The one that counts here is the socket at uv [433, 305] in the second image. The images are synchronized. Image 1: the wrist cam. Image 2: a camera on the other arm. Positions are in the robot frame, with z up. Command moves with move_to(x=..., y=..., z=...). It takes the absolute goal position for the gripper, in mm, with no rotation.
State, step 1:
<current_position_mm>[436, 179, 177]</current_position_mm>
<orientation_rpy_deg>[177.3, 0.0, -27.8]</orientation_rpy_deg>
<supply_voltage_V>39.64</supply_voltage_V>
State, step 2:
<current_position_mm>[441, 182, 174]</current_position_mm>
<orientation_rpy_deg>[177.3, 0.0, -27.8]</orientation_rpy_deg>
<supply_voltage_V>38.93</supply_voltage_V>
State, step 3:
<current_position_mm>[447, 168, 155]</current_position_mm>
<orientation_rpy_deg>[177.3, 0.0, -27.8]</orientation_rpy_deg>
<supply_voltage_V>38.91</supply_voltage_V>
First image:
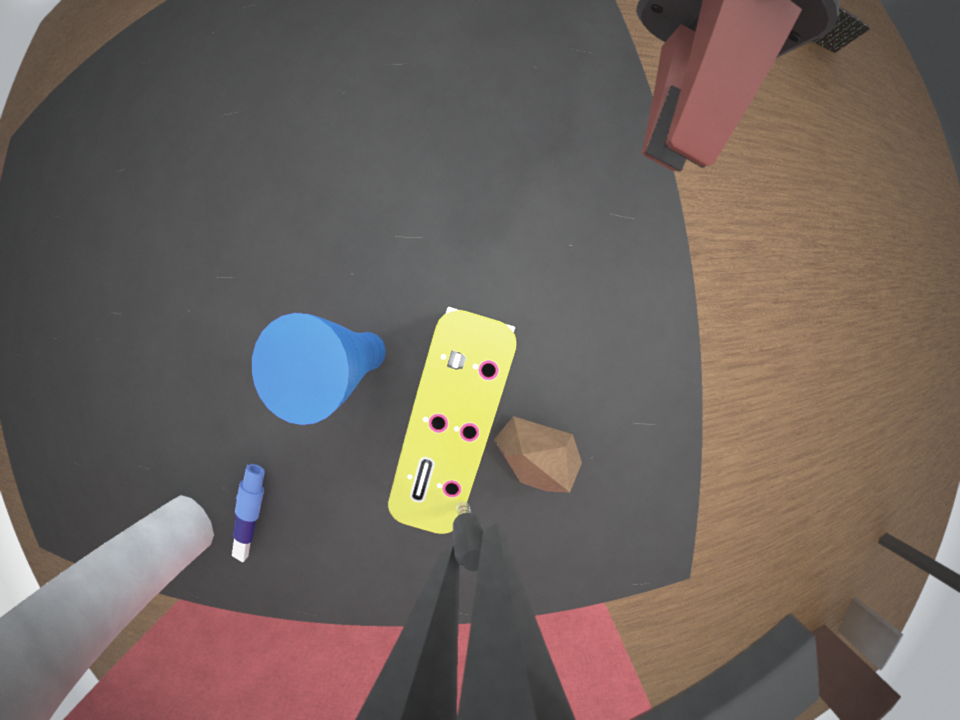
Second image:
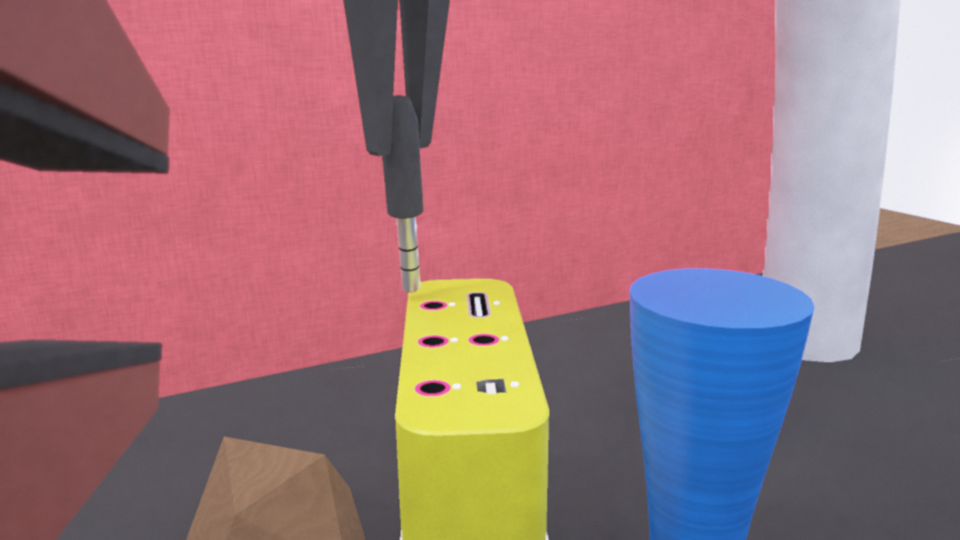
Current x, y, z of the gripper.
[447, 168, 155]
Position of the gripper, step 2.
[441, 182, 174]
